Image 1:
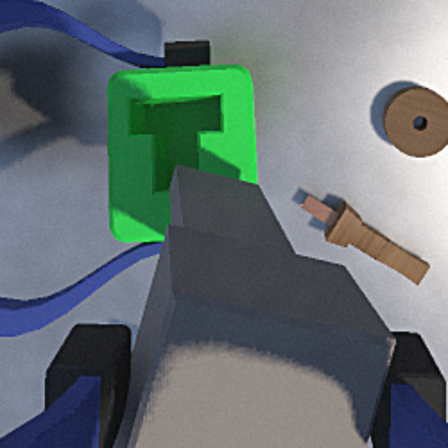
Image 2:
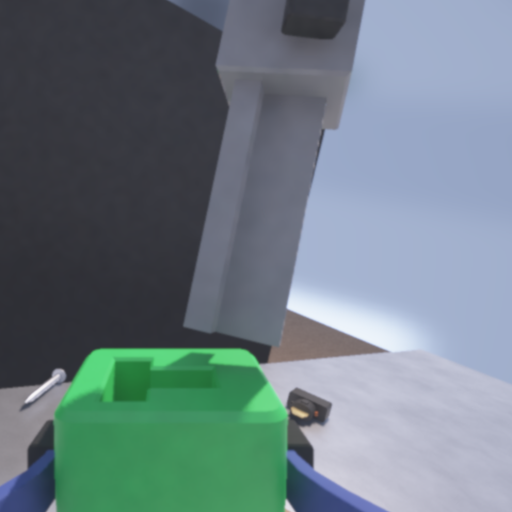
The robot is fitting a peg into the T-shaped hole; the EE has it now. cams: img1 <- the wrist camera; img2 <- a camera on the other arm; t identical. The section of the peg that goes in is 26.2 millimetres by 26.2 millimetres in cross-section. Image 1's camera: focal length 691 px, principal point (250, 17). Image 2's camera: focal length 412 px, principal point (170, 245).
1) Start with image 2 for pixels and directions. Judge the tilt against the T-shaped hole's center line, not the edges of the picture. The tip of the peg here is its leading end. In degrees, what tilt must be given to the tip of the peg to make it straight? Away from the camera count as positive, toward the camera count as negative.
+9°

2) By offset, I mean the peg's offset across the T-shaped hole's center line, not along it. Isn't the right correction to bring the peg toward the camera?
Yes

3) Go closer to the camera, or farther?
Closer.

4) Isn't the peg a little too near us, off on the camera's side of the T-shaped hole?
No

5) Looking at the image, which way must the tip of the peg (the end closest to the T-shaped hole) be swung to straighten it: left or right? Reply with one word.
right

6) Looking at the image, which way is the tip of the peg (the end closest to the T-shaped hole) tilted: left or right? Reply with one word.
left

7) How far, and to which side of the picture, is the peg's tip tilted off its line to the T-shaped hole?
12° to the left

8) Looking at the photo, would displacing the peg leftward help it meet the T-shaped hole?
Yes
